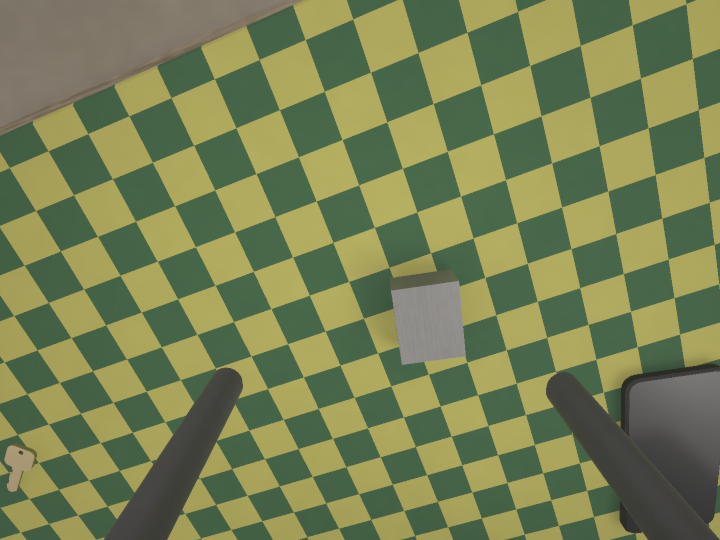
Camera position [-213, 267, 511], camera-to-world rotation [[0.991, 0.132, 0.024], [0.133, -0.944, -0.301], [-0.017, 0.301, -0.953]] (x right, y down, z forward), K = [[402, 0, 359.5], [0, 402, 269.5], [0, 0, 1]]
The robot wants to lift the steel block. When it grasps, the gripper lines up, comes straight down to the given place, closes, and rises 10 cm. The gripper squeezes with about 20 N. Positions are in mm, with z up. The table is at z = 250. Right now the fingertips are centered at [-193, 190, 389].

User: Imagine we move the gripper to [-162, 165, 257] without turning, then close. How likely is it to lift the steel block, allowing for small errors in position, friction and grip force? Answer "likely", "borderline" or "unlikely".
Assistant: likely
